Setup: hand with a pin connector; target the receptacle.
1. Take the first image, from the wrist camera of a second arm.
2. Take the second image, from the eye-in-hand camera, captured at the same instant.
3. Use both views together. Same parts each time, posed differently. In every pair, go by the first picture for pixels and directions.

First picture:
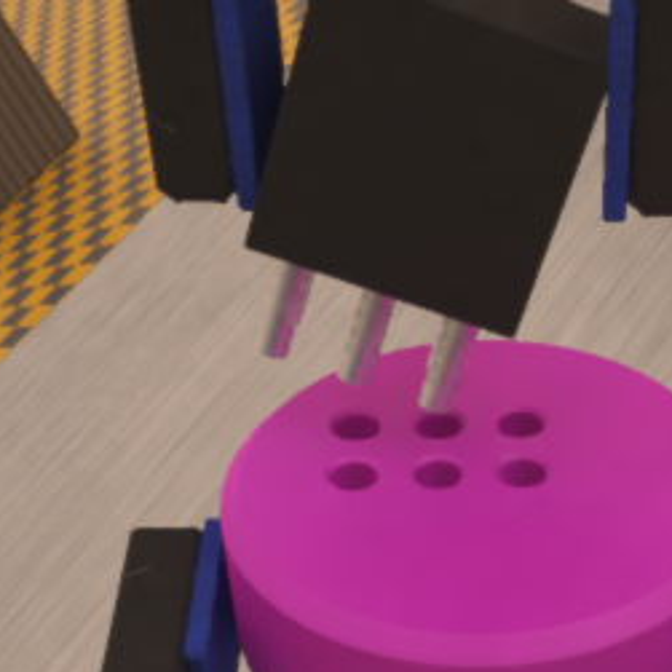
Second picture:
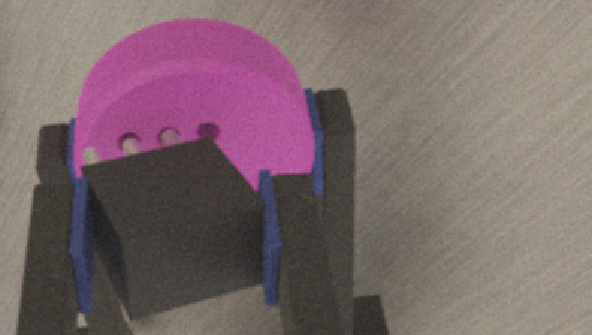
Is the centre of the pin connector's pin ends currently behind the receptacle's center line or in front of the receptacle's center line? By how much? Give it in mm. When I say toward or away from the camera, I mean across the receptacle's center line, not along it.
4.9 mm behind
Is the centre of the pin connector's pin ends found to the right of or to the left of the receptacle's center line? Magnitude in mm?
7.1 mm left
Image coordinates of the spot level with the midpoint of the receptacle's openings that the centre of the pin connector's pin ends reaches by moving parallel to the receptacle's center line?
(363, 421)
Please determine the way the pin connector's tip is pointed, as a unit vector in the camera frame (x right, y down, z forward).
[-0.32, 0.78, 0.54]

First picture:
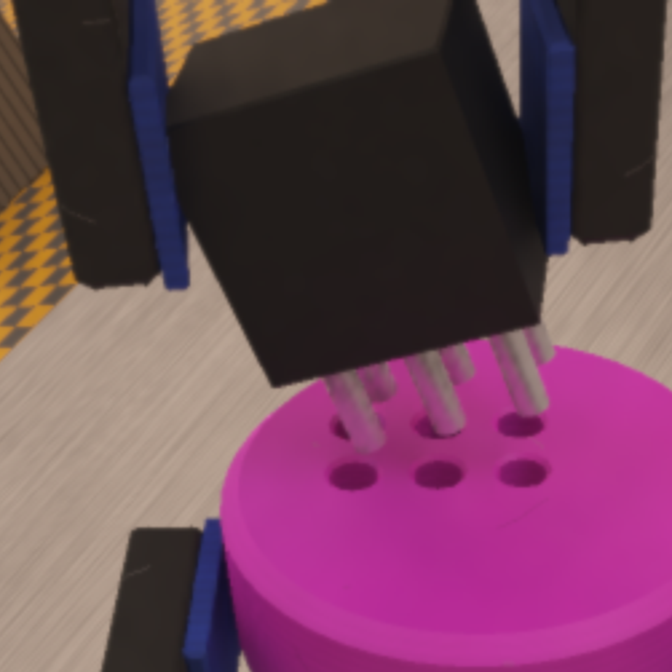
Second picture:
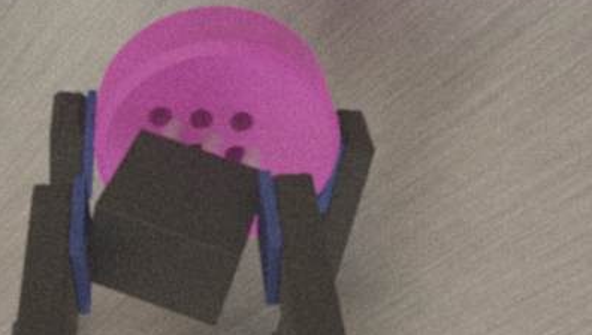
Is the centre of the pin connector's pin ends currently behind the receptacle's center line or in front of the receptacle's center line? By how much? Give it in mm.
0.5 mm in front
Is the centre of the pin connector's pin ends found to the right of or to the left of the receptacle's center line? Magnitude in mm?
1.8 mm right
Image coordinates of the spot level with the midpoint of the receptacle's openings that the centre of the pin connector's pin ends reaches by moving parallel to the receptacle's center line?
(457, 448)
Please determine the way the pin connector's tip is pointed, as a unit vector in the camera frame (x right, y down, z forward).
[0.32, 0.70, 0.63]

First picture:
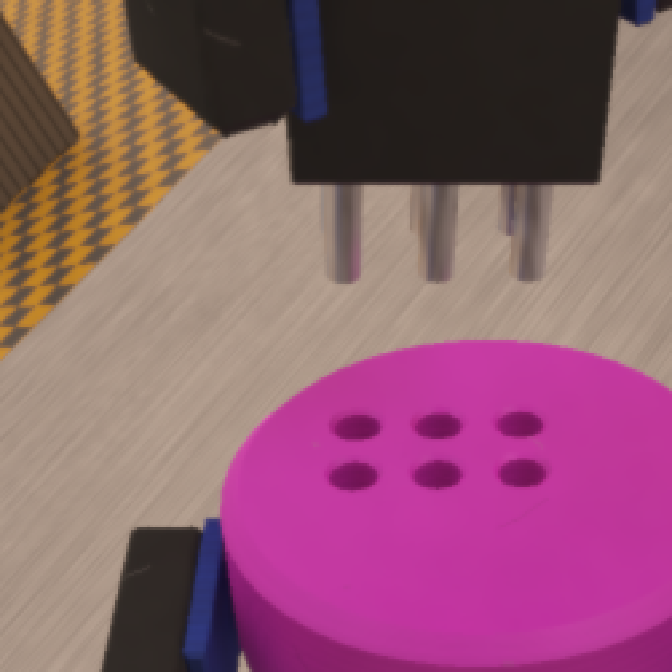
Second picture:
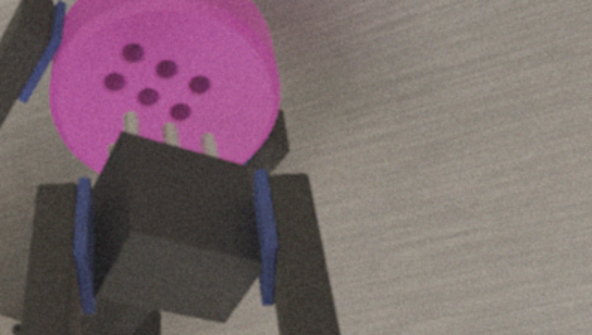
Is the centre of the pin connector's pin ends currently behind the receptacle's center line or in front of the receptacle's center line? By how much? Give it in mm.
0.4 mm behind
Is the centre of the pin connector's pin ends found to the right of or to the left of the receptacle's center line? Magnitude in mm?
0.1 mm right
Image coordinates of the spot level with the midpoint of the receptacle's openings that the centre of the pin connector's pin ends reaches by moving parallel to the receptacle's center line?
(439, 443)
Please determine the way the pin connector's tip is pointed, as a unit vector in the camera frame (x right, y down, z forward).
[-0.06, 0.74, 0.67]

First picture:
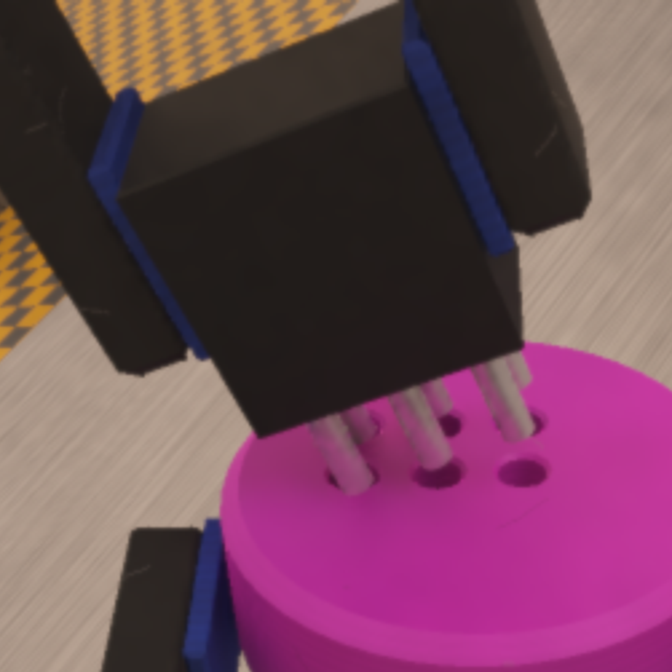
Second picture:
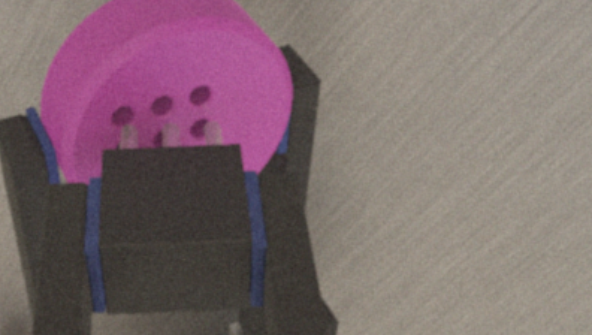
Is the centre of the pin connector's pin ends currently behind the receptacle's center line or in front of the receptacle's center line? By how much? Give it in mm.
2.8 mm in front
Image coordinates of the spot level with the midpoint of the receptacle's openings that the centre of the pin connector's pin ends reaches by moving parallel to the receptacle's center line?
(438, 463)
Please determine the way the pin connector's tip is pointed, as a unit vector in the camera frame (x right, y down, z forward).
[0.36, 0.68, 0.63]

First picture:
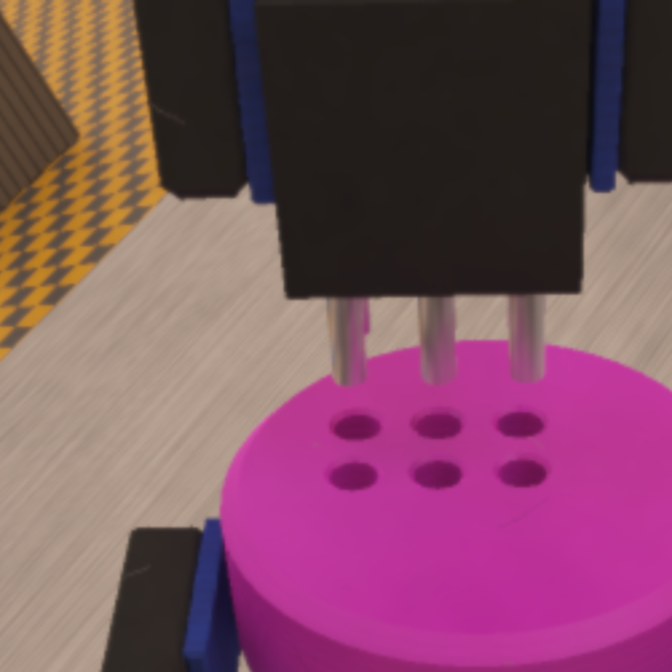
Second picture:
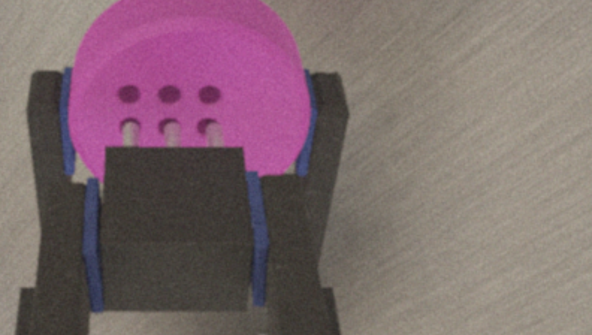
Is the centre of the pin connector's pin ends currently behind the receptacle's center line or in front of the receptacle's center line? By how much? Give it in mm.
0.0 mm
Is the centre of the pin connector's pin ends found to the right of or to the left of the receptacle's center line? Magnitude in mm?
0.4 mm right
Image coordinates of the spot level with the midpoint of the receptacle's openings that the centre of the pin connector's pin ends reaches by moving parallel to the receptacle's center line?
(442, 446)
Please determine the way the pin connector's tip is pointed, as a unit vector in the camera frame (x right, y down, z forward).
[0.01, 0.74, 0.67]

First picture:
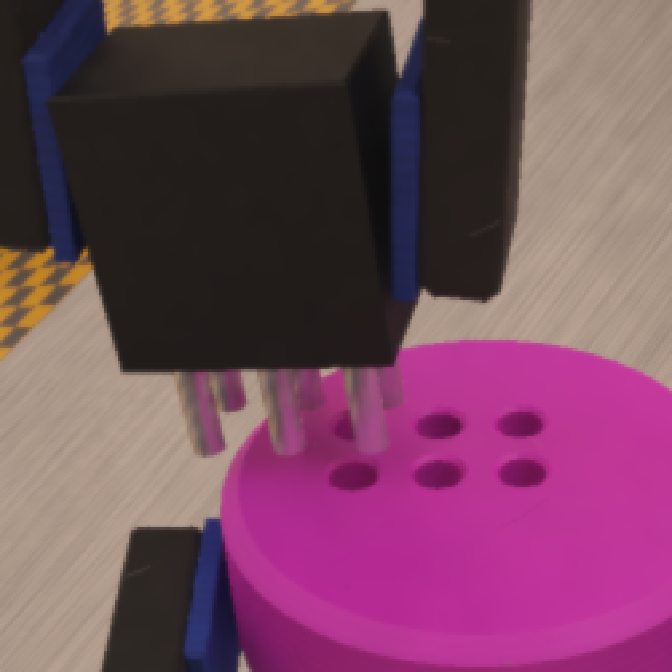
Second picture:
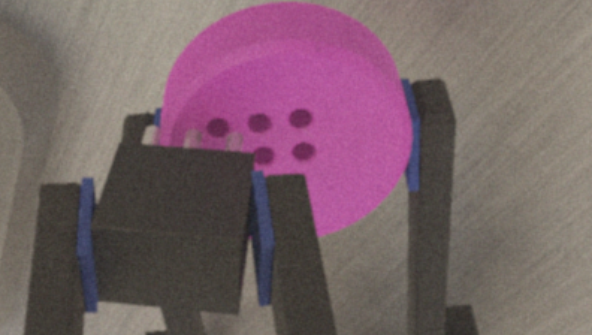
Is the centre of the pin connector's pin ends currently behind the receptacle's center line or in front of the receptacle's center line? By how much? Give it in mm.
1.8 mm behind
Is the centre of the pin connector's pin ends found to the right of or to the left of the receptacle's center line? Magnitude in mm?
13.1 mm left
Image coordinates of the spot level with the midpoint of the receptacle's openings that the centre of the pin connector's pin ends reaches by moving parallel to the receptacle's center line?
(302, 444)
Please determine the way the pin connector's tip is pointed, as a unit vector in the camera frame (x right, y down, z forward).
[0.11, 0.78, 0.62]
